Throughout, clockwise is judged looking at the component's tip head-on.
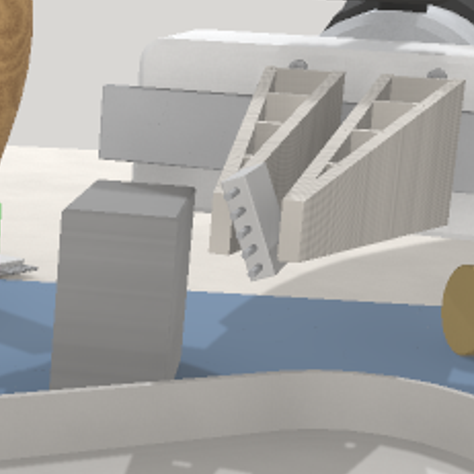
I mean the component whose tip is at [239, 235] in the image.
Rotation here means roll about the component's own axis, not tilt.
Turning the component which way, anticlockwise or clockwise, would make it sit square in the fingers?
clockwise
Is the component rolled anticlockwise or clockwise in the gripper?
anticlockwise
